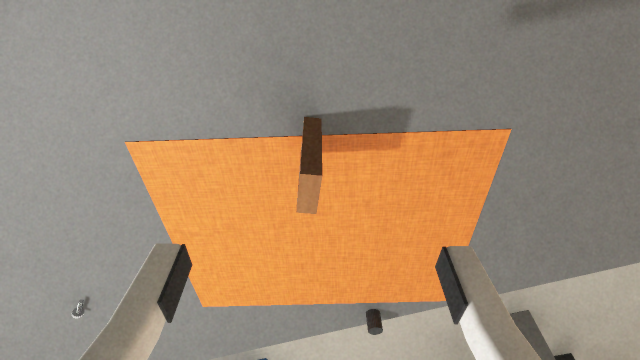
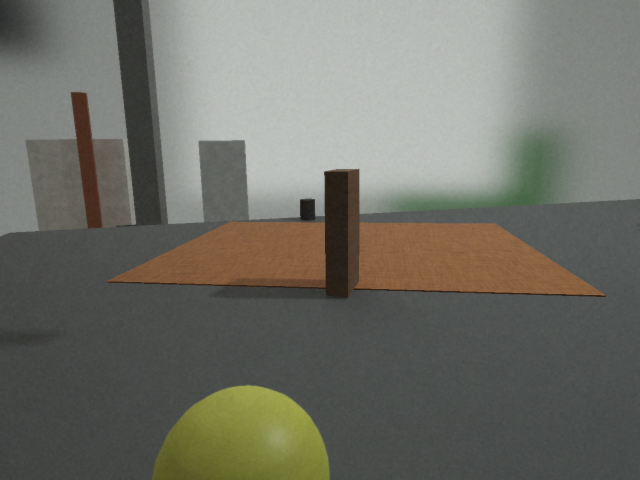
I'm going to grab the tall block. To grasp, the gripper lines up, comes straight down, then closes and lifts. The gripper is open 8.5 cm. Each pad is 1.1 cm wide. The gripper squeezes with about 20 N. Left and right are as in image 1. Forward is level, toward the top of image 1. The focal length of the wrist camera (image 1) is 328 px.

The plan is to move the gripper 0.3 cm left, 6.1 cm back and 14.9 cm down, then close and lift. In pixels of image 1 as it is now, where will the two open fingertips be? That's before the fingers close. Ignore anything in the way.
[261, 155] and [365, 156]

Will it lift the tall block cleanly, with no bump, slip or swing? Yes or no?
Yes

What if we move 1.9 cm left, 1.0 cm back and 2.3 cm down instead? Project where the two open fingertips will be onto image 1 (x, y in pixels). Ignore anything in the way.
[166, 226] and [372, 228]

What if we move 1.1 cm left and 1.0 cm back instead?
[164, 272] and [400, 273]

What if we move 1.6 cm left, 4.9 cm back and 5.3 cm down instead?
[212, 234] and [363, 235]
